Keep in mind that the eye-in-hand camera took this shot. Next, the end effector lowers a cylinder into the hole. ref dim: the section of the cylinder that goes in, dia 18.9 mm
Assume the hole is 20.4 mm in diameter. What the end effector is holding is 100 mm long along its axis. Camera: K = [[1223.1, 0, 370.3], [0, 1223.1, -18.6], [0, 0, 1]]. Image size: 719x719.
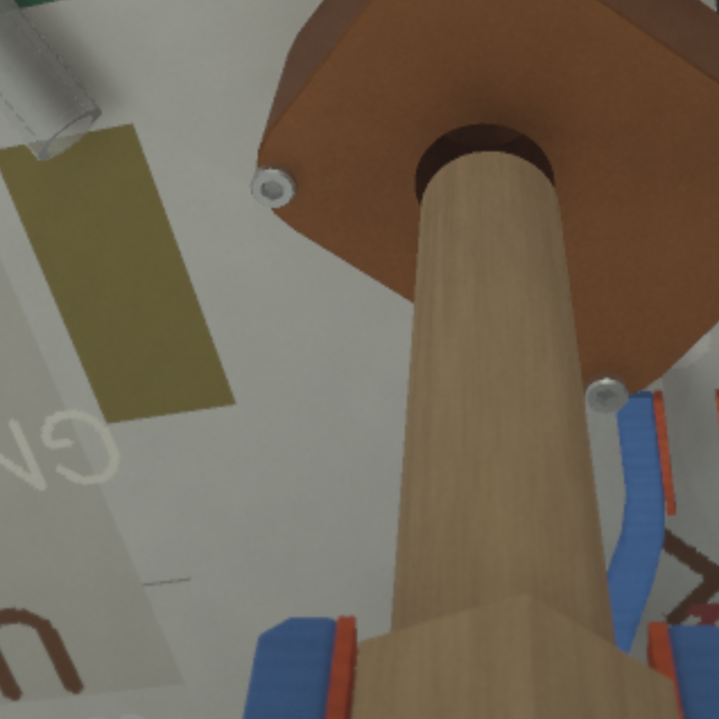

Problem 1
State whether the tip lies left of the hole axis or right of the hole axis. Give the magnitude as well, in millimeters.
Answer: right, 0.7 mm

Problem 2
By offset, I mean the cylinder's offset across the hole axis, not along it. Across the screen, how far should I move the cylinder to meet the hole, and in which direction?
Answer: 0.7 mm to the left

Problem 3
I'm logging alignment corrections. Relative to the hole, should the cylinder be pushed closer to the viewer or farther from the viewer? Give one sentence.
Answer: It should be pushed farther from the viewer.

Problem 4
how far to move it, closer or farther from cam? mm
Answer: farther, 2.2 mm

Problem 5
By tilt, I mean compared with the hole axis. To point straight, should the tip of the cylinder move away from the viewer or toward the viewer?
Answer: toward

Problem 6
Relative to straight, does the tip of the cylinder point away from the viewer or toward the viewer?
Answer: away
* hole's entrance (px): (484, 184)
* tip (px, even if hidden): (489, 205)
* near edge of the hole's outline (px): (482, 123)
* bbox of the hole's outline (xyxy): [414, 123, 554, 243]
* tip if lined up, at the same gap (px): (485, 218)
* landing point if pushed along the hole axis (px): (488, 171)
